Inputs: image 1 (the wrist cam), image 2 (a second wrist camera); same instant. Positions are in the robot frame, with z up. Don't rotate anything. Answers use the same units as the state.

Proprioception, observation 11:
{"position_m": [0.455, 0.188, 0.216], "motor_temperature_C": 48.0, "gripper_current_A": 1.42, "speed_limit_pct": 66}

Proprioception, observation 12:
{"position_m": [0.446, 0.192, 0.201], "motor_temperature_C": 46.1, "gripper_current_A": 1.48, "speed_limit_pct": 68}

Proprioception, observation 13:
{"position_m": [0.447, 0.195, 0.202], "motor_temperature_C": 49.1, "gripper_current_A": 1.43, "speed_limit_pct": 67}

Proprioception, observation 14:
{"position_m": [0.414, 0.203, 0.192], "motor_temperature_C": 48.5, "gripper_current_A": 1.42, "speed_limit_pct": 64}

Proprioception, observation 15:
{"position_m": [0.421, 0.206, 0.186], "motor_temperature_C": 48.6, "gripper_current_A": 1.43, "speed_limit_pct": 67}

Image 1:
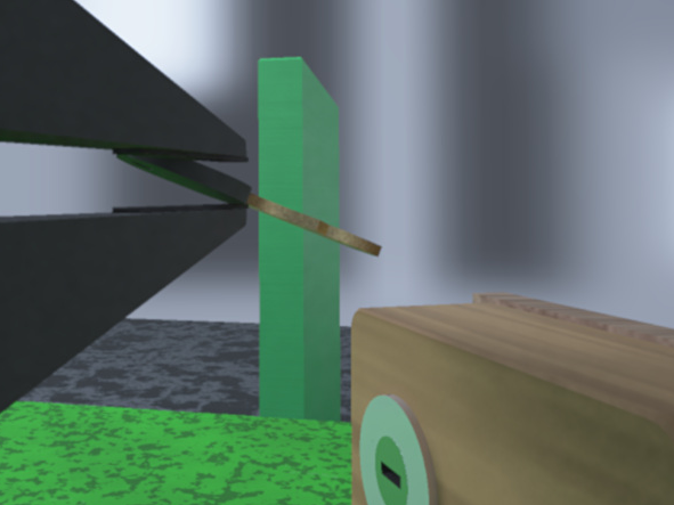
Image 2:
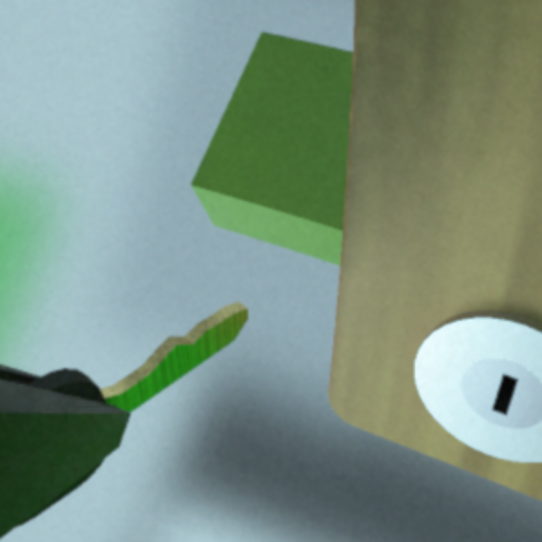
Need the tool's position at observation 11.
[0.455, 0.188, 0.216]

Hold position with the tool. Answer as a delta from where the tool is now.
[0.000, 0.000, 0.000]

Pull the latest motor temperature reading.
48.6 C
